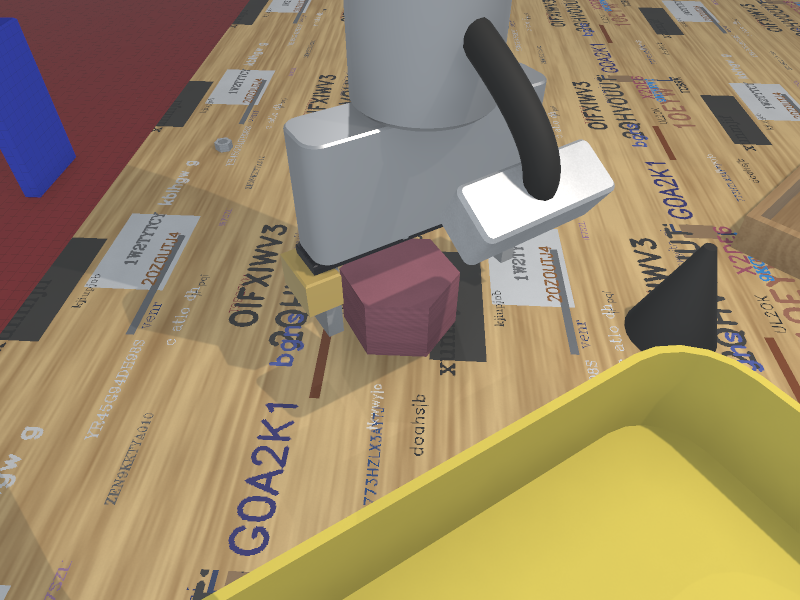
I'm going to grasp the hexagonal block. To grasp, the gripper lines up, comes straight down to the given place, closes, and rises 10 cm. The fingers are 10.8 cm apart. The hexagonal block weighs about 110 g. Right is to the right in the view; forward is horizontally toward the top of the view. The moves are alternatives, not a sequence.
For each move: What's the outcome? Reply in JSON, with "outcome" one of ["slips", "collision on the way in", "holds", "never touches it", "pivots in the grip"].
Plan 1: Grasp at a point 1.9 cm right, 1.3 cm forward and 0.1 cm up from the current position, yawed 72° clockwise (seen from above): {"outcome": "slips"}
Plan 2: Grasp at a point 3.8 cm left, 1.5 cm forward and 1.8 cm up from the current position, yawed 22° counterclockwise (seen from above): {"outcome": "never touches it"}
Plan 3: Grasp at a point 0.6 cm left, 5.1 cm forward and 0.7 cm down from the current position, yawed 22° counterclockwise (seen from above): {"outcome": "collision on the way in"}
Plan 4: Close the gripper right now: {"outcome": "holds"}
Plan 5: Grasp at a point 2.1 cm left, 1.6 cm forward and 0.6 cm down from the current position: {"outcome": "holds"}
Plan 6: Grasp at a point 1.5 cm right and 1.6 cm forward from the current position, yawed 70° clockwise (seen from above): {"outcome": "slips"}
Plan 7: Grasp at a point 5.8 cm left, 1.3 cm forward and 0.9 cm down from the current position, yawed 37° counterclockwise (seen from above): {"outcome": "never touches it"}
